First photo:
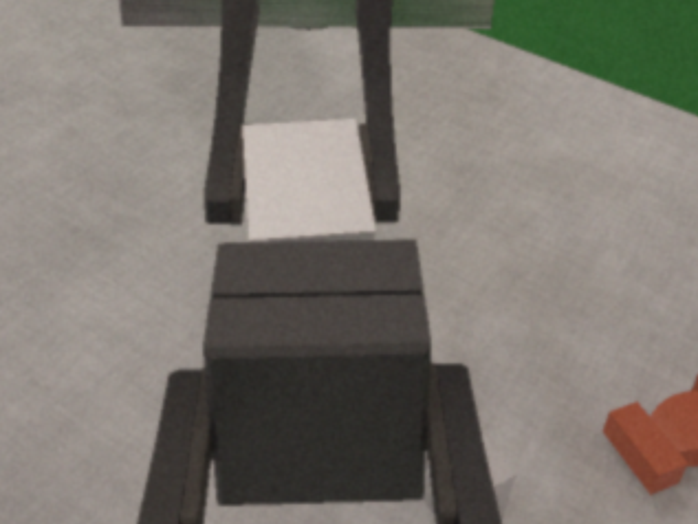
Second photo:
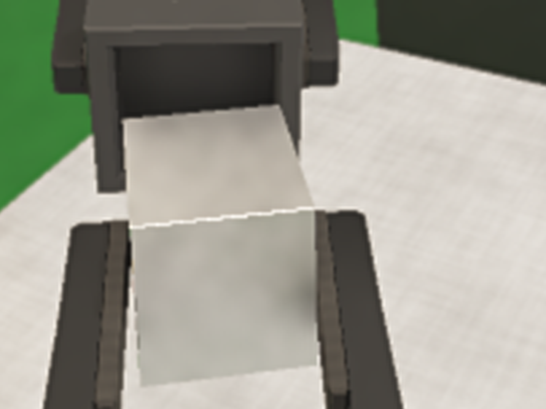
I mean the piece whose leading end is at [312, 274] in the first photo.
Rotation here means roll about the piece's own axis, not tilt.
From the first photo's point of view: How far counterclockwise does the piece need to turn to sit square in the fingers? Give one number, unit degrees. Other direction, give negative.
1
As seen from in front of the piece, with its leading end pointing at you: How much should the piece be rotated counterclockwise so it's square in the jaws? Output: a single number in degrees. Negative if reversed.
1
